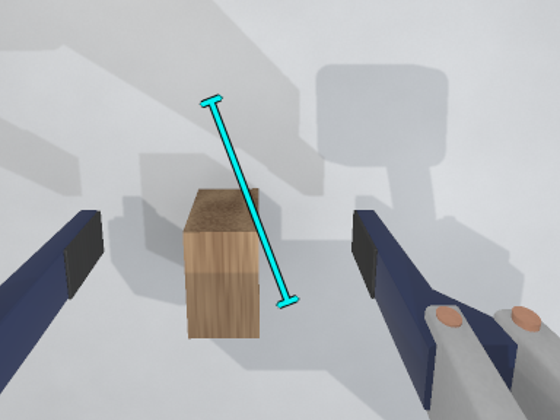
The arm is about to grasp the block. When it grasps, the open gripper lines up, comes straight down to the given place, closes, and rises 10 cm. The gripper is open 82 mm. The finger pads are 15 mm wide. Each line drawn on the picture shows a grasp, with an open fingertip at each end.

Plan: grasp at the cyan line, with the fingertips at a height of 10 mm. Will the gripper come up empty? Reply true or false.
true
